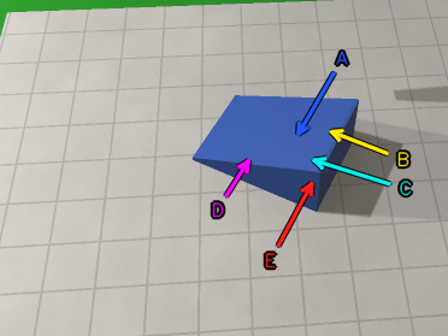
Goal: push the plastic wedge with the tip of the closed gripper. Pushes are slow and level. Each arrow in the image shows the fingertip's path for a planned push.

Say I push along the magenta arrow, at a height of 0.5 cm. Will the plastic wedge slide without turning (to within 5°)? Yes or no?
No
